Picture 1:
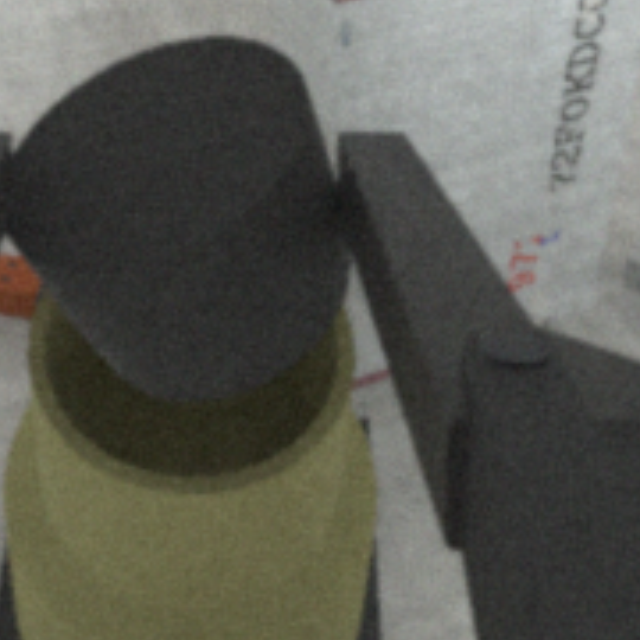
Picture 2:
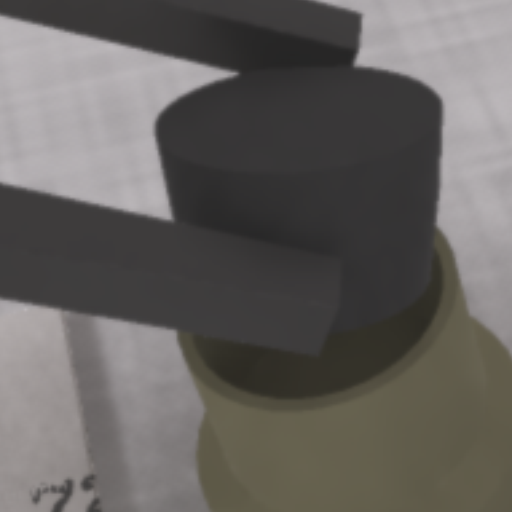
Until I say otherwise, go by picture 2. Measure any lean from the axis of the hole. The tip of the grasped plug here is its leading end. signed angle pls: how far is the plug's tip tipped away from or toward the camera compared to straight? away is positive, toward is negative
-18.7°
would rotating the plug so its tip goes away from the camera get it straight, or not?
yes
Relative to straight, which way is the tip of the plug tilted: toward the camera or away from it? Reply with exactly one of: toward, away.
toward
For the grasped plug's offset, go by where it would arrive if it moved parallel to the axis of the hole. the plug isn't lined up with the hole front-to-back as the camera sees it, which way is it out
forward, toward the camera
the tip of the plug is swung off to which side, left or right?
left
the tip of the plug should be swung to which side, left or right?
right
